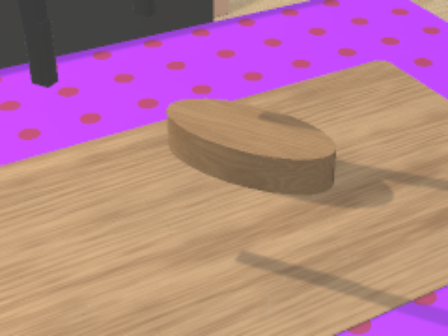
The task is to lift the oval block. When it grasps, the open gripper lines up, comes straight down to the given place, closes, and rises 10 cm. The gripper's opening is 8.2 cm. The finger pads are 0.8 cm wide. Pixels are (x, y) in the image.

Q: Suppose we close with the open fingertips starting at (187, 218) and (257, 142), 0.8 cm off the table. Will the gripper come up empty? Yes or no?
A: Yes
